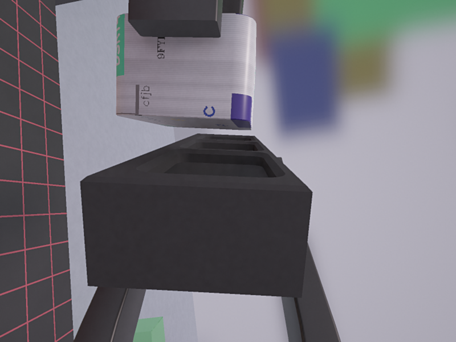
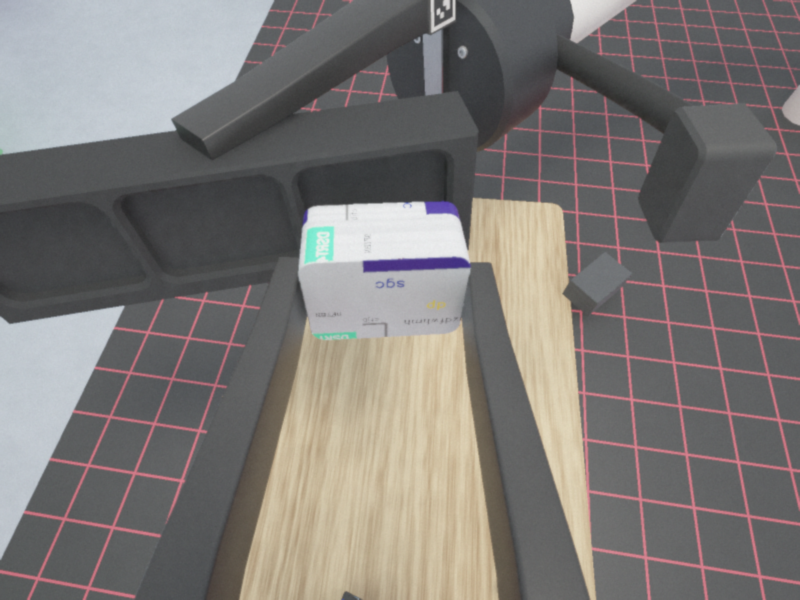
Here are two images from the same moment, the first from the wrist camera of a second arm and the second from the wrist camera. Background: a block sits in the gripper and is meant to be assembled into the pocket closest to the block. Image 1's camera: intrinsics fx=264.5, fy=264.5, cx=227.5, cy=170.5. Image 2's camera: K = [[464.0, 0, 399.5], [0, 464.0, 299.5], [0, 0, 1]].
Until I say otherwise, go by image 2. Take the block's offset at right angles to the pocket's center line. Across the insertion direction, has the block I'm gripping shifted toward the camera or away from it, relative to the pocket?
It has shifted away from the camera.
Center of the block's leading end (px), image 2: [382, 246]
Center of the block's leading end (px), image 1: [198, 124]
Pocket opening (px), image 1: [216, 159]
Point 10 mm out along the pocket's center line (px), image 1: [217, 132]
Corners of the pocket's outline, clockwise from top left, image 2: [293, 174], [449, 151], [446, 237], [316, 258]
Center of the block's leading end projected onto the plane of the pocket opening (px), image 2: [377, 224]
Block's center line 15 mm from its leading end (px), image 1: [199, 83]
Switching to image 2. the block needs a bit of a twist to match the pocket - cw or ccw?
ccw
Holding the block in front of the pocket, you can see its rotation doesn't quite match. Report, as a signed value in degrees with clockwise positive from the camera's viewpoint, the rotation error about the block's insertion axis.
+4.1 degrees
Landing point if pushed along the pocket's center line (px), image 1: [197, 157]
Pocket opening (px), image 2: [377, 209]
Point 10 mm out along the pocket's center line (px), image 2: [381, 226]
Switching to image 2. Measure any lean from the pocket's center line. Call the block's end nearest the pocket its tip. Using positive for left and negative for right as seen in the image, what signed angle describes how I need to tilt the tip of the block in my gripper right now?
5.4°
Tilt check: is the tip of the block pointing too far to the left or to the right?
right
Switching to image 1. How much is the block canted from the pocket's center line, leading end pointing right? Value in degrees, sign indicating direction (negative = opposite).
-1.1
